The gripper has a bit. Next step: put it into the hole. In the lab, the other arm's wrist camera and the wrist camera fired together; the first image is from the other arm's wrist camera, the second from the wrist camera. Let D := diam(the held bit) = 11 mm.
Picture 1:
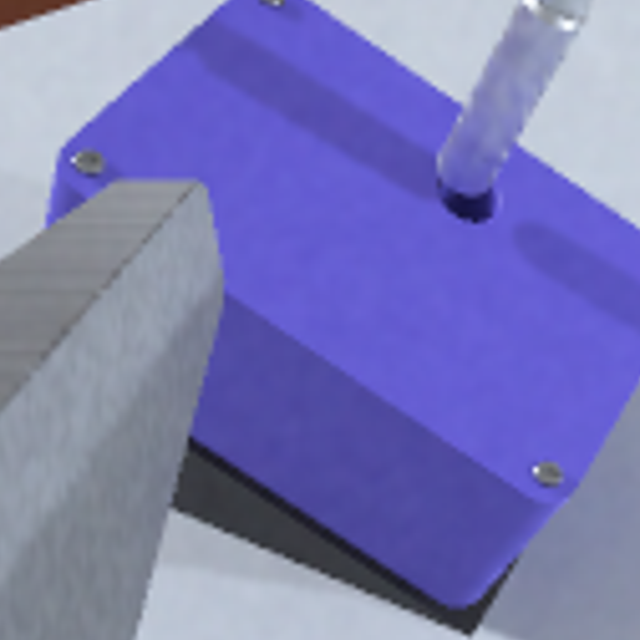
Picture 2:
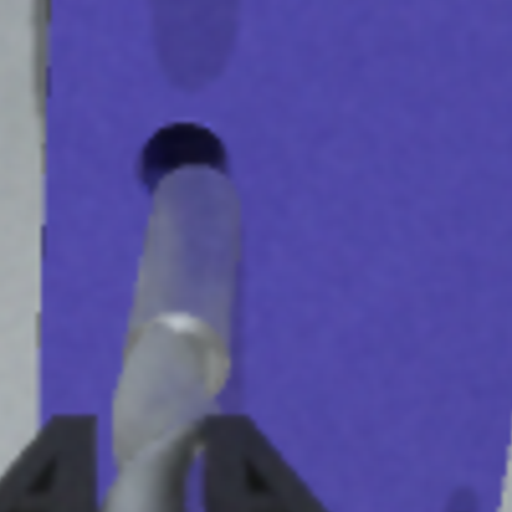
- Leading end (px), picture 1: (462, 175)
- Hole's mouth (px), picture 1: (470, 195)
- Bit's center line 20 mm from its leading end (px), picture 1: (502, 102)
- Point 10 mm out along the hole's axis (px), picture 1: (488, 163)
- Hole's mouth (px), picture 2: (184, 166)
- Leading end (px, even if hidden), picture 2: (196, 203)
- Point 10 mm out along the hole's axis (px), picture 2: (185, 194)
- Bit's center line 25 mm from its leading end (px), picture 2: (185, 286)
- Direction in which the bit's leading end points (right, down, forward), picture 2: [0.07, -0.34, 0.94]
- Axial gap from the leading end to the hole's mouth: 5.2 mm
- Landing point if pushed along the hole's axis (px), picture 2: (195, 188)
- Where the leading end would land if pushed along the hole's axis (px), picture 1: (453, 191)
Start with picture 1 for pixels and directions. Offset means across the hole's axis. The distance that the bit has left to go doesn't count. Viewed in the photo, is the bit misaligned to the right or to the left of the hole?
Left
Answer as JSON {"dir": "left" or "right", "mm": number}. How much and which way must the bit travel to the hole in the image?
{"dir": "right", "mm": 3.1}
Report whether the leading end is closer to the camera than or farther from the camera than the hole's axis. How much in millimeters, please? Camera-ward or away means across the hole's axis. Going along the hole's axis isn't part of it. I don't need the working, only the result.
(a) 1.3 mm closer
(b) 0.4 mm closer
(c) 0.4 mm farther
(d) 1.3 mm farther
a
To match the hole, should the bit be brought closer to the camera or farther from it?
Farther
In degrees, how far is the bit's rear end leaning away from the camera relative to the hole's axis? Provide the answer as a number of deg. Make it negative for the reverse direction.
4
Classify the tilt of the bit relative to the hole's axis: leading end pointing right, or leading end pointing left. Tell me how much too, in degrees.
0°
